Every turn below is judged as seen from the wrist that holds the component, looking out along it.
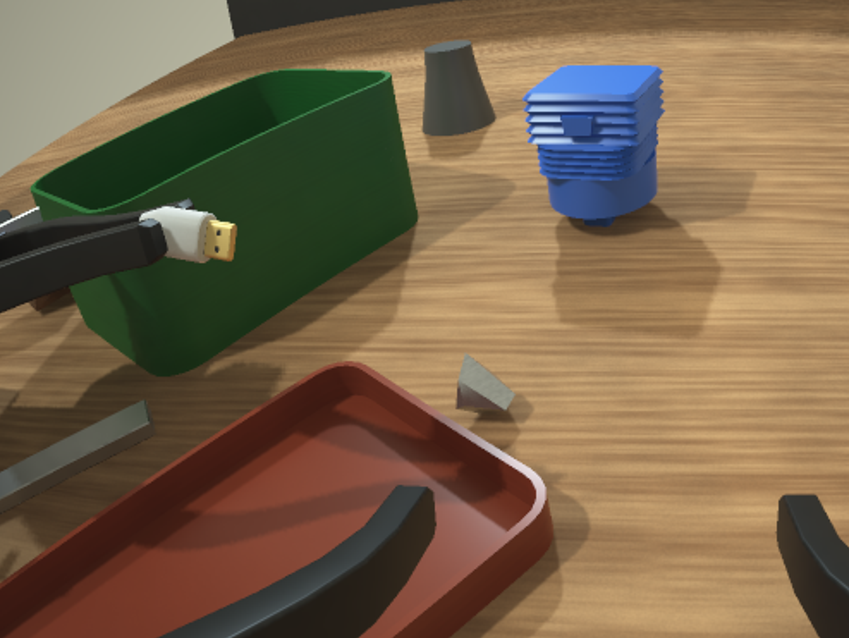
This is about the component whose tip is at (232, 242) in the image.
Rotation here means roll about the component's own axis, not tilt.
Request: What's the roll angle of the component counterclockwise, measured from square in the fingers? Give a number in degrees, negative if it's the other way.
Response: 16

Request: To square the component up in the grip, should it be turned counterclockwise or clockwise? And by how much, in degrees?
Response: 16° clockwise
